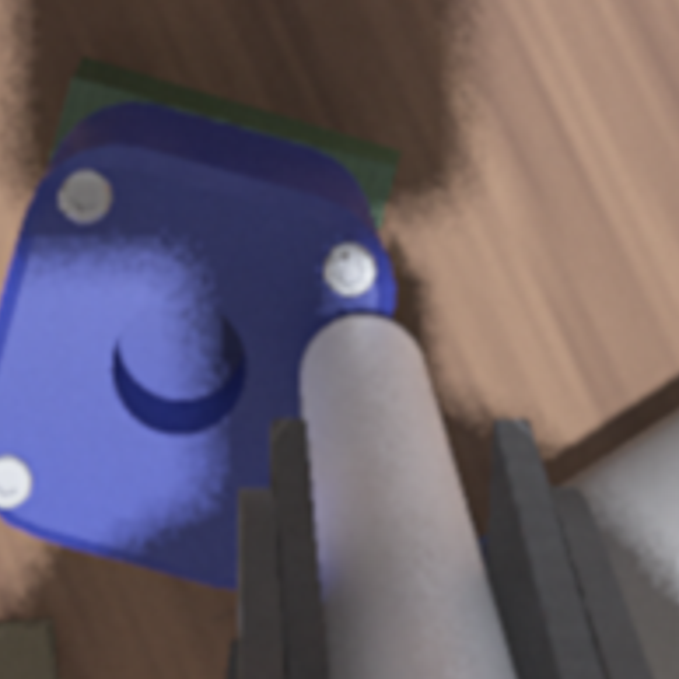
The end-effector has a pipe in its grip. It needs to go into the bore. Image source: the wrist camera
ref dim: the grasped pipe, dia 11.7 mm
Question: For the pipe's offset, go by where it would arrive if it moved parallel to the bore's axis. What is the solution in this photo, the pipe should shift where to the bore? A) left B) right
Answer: A
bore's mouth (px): (179, 367)
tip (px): (363, 378)
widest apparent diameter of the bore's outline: 137 px
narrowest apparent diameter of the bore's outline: 135 px
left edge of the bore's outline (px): (111, 372)
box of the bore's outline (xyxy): [111, 299, 246, 435]
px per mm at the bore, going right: 10.4
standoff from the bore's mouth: 5.4 mm
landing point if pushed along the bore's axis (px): (359, 361)
